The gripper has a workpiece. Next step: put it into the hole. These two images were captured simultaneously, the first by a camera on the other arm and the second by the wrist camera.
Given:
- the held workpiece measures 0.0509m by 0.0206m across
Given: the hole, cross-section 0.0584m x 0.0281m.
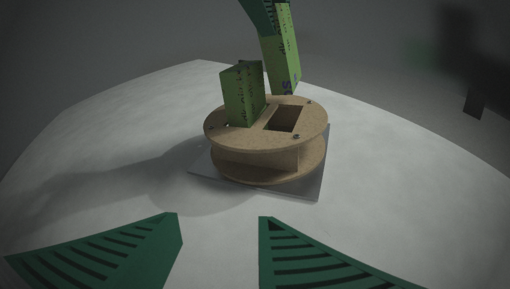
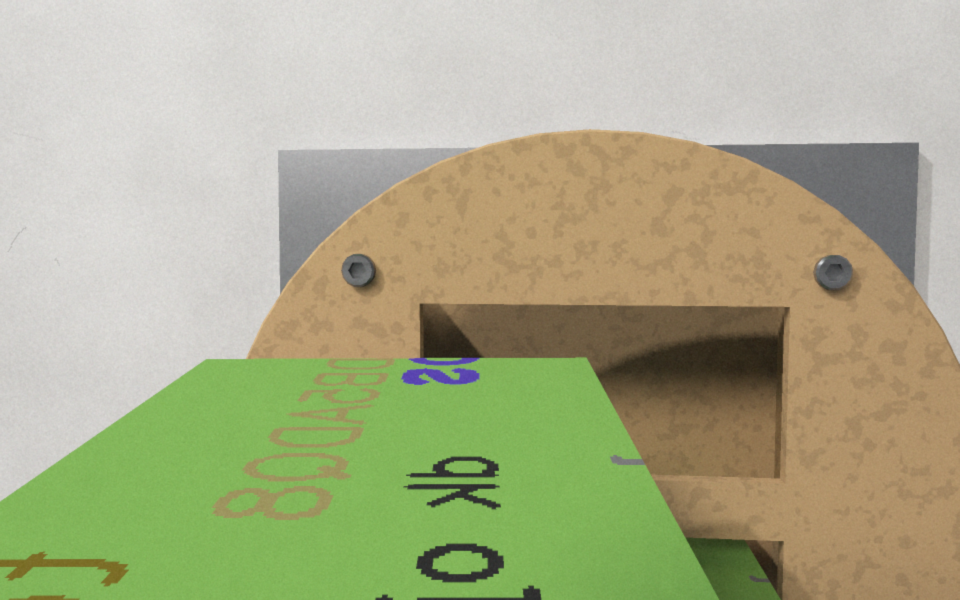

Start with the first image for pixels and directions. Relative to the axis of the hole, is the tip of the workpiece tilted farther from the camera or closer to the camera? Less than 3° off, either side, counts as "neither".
farther

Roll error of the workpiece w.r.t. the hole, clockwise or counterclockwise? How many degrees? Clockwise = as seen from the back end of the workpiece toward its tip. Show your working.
Across its tip, its midline runs from [279, 85] to [297, 84]
Matched to the hole, that would run from [279, 85] to [297, 84]
So it's rolled about 0°
Final answer: 0°

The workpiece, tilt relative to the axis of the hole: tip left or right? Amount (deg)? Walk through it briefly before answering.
Tip at [288, 85]
50 mm back along its center line: [279, 38]
If it were straight, that would be at [285, 37]
The difference has a component of 6.2 px left
At about 1.05 px/mm, that's 6.2 / 1.05 = 5.9 mm
Its back end leans asin(5.9 / 50) = 7° that way, so its tip points right
Final answer: 7° right

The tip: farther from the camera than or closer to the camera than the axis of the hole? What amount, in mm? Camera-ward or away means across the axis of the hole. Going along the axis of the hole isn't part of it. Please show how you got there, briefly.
Tip at [288, 85], hole at [284, 116]
Gap along the axis ≈ 22.5 mm
Pushed straight in, it lands at [289, 105]
Its miss has a component of 10.9 px farther from the camera
Scale that way ≈ 0.39 px/mm
Offset = 10.9 / 0.39 = 27.9 mm
Final answer: 27.9 mm farther
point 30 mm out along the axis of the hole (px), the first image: [282, 86]
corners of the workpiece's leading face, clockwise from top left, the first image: [285, 77], [300, 76], [292, 94], [273, 95]
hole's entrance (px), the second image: [599, 392]
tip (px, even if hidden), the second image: [398, 429]
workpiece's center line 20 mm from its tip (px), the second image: [380, 486]
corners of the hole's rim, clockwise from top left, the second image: [419, 303], [789, 306], [785, 484], [420, 472]
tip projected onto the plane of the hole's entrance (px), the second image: [426, 399]

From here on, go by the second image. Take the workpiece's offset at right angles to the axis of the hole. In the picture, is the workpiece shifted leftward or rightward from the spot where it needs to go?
It's shifted leftward.

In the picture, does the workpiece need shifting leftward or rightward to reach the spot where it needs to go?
It needs shifting rightward.
